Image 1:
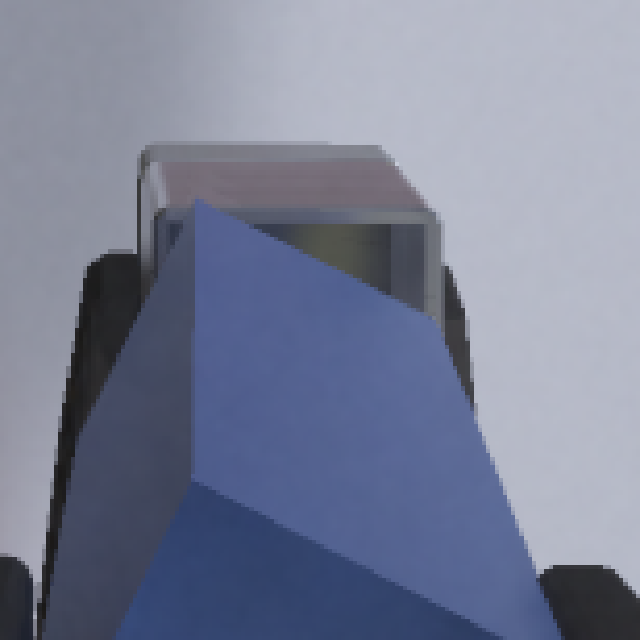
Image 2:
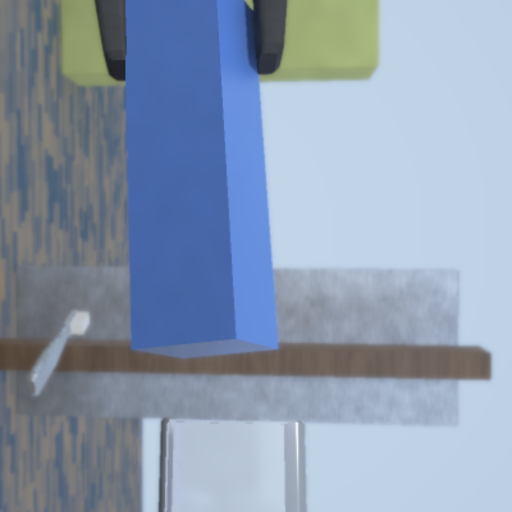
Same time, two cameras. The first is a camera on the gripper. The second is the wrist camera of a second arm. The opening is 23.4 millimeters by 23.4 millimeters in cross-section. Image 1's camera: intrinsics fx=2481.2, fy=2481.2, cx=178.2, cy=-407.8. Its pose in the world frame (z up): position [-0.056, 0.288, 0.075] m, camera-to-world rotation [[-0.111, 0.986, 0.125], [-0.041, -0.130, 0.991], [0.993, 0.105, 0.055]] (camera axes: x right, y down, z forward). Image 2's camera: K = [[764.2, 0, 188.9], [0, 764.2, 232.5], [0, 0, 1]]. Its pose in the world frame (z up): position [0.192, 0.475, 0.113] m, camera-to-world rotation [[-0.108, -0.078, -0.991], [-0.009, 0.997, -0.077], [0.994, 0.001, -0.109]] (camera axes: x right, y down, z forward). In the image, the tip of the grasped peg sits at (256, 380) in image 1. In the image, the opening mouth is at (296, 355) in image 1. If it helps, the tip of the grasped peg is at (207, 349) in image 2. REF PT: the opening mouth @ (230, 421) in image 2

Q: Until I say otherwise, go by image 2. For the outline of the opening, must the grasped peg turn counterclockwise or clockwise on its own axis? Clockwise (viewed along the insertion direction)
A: counterclockwise
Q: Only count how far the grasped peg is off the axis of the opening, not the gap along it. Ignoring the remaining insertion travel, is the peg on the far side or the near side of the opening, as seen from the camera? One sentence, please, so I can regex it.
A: It is on the far side.
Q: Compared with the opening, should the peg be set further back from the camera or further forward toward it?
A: Further forward
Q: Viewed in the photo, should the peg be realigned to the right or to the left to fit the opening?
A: Right
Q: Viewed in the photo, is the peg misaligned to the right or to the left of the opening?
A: Left
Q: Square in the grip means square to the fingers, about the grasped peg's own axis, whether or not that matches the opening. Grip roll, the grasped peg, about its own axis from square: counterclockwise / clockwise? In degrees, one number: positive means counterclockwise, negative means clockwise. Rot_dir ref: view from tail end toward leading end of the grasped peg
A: -25.7
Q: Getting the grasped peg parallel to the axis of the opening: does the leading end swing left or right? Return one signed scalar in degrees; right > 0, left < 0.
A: -3.4
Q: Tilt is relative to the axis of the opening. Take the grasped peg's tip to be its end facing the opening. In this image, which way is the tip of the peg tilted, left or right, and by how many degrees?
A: Right, 3.4 degrees
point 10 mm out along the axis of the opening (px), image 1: (307, 383)
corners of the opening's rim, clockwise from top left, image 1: (168, 223), (426, 224), (424, 487), (164, 487)
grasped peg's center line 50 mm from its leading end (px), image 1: (273, 580)
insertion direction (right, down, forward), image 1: [-0.05, 0.06, 1.00]
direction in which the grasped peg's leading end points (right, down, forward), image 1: [0.01, 0.06, 1.00]
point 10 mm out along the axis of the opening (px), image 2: (230, 370)
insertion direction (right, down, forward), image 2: [-0.02, 0.96, -0.27]
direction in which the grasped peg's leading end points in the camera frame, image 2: [0.04, 0.96, -0.26]
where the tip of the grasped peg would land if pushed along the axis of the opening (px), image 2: (206, 421)
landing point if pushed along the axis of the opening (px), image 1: (243, 340)
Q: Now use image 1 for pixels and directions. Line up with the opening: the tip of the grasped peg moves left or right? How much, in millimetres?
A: right, 5 mm
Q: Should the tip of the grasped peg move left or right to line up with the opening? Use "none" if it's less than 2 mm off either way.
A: right
